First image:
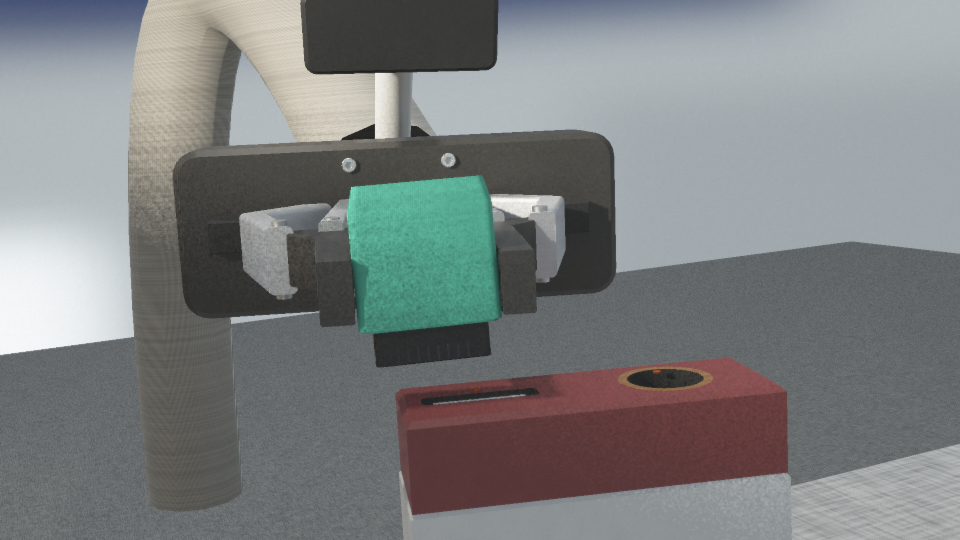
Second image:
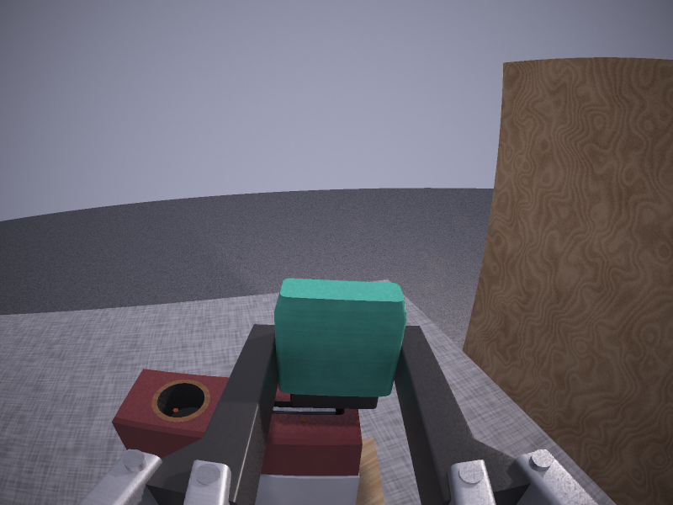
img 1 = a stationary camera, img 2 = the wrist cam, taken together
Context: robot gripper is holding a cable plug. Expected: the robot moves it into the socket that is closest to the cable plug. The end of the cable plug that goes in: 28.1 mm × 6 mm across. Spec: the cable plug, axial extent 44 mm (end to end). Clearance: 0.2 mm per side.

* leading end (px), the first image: (433, 359)
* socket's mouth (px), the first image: (479, 396)
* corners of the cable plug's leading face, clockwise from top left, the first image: (375, 364), (488, 351), (492, 355), (376, 368)
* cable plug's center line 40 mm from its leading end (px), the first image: (417, 196)
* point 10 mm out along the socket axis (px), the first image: (477, 356)
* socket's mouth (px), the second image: (304, 408)
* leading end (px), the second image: (333, 402)
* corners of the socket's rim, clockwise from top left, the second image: (265, 400), (343, 401), (344, 414), (263, 413)
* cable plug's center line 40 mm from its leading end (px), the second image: (341, 301)
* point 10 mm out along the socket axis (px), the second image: (303, 388)
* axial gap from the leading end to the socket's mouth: 9 mm
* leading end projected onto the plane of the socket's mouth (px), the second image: (333, 419)
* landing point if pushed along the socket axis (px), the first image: (435, 394)
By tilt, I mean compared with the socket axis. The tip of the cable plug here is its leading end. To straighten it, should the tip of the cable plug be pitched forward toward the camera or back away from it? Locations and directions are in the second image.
The tip should be pitched forward toward the camera.
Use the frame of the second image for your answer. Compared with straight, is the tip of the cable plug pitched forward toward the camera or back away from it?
The tip is pitched back away from the camera.
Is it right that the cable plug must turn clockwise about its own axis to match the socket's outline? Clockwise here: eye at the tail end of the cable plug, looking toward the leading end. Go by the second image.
no
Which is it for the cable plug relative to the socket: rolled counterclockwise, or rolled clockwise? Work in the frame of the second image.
clockwise
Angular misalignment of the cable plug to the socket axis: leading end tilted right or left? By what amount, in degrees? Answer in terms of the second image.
left, 1 degree
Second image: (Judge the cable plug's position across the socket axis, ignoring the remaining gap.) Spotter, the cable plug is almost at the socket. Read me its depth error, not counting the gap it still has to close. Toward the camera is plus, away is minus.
+5 mm
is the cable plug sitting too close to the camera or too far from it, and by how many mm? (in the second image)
too close to the camera, 5 mm
